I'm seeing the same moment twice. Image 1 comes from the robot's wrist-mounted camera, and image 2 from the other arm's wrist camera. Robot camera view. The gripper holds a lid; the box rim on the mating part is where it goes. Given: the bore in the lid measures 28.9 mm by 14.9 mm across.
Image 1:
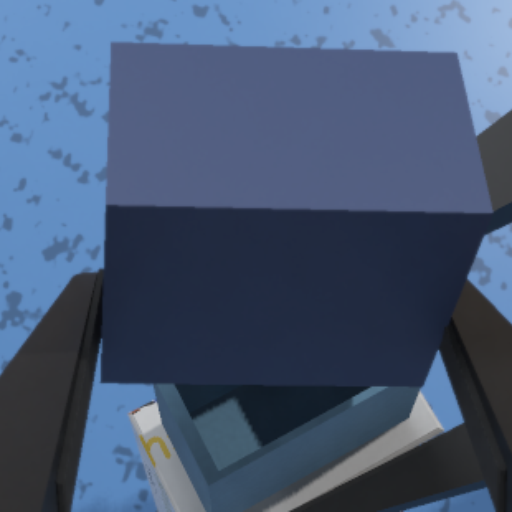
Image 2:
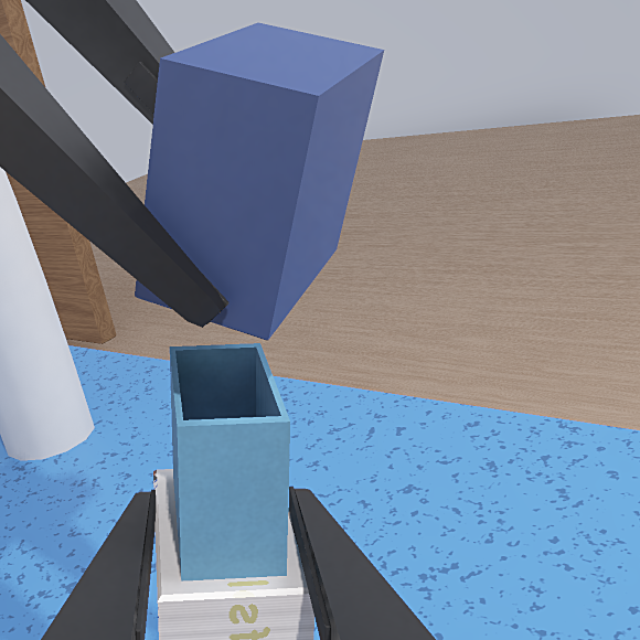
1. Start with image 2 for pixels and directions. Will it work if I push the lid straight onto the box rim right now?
Not yet. Tilt the lid's rear end 9.0 degrees to the left and 10.1 degrees further from the camera, pivoting on its leading end. Turn it 26.3 degrees anticlockwise, as seen from its rear end. Move the lid 3.0 mm to the left and 2.8 mm nearer to the camera. Then guide it straight on.
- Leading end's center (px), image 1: (257, 306)
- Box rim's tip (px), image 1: (289, 366)
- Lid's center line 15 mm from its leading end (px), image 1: (274, 222)
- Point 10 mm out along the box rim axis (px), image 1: (292, 338)
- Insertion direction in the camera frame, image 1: [0.03, 0.53, 0.85]
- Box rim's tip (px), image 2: (223, 380)
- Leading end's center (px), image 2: (244, 272)
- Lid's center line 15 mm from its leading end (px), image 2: (262, 170)
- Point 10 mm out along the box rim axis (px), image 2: (223, 313)
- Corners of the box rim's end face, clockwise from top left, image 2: (169, 346), (260, 343), (290, 421), (177, 426)
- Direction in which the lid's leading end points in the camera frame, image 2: [-0.13, 0.85, 0.51]
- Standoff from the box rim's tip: 15.1 mm
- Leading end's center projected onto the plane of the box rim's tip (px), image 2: (243, 372)
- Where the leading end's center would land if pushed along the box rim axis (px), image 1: (257, 351)
